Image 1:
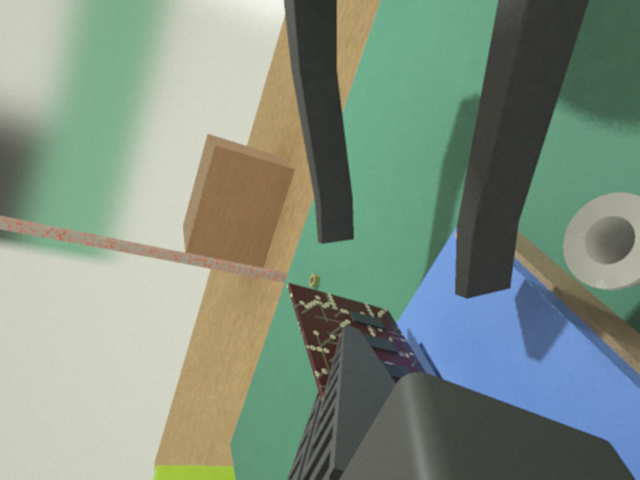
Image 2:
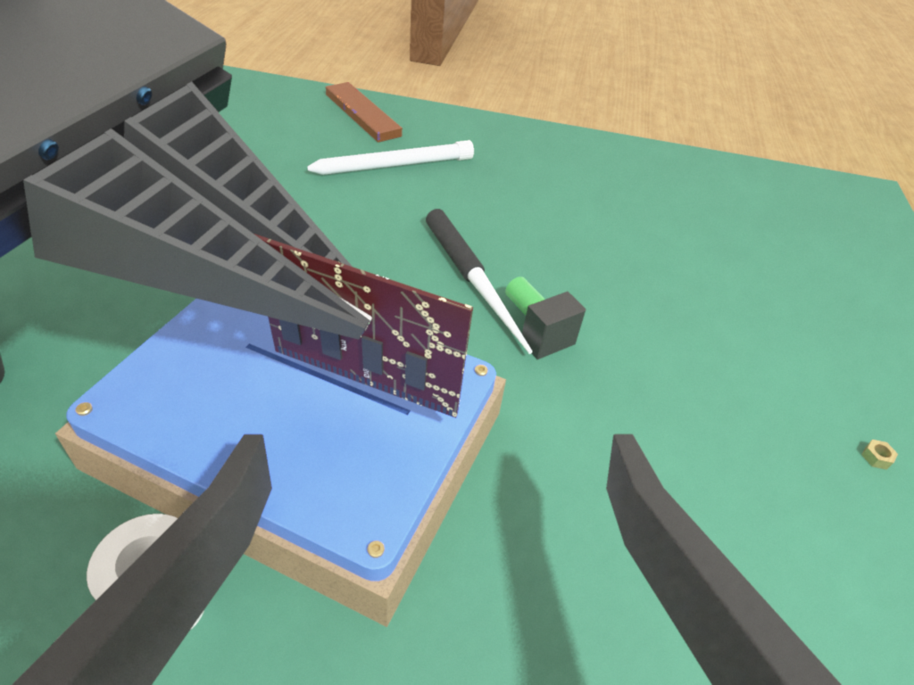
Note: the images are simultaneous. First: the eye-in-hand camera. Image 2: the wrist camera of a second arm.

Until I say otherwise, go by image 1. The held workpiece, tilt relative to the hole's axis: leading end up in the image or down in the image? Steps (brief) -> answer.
Leading end at (418, 361)
30 mm back along its center line: (351, 347)
If it were straight, that would be at (350, 353)
The difference has a component of 5.9 px up in the image
At about 2.89 px/mm, that's 5.9 / 2.89 = 2.0 mm
Its back end leans asin(2.0 / 30) = 4° that way, so its leading end points down in the image
Answer: down
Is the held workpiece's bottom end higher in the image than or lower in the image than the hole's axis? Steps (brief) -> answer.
Leading end at (418, 361), hole at (457, 408)
Gap along the axis ≈ 10.7 mm
Pushed straight in, it lands at (440, 364)
Its miss has a component of 41.4 px up in the image
Scale that way ≈ 2.78 px/mm
Offset = 41.4 / 2.78 = 14.9 mm
Answer: higher
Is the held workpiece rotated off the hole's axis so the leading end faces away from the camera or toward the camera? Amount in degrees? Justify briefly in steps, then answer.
If it were straight, the held workpiece would be seen about 52° from end-on
It's seen about 51° from end-on
Its back end leans 52 - 51 = 1° toward the camera, so its leading end points away from the camera
Answer: 1° away
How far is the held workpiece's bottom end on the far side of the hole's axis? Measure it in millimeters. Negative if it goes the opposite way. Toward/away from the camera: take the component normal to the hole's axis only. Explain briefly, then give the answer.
Image 1: leading end at (418, 361), hole at (457, 408)
Image 2: leading end at (364, 382), hole at (325, 378)
Let g be the gap along the axis, d the offset away from image 1's camera, and s the offset downward in image 1
s ≈ -14.9 mm
In image 1 it looks 13.9 mm out along the axis: 0.73 g + 0.68 d + 0.04 s = 13.9
In image 2 it looks 12.1 mm across the axis (right is positive): 0.99 d - 0.16 s = 12.1
Solving: g = 10.7 mm, d = 9.8 mm
Answer: +9.8
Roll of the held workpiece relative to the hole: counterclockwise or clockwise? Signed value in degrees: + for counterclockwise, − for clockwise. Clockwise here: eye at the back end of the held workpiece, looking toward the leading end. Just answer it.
+4
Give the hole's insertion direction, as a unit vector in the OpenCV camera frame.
[0.89, 0.21, 0.39]
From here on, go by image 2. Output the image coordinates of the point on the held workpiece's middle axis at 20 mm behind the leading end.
(362, 342)
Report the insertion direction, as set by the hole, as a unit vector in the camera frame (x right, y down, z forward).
[-0.08, 0.70, 0.71]
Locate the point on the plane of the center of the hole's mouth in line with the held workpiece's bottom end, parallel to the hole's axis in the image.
(365, 403)
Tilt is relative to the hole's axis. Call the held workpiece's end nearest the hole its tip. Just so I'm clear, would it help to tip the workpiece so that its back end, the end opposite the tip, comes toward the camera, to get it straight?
No
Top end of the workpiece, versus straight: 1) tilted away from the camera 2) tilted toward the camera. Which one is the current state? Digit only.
2
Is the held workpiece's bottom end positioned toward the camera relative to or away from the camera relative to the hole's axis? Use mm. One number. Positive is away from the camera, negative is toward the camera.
-12.6
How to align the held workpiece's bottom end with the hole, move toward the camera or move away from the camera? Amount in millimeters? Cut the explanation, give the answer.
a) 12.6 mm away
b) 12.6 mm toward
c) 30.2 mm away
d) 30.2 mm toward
a
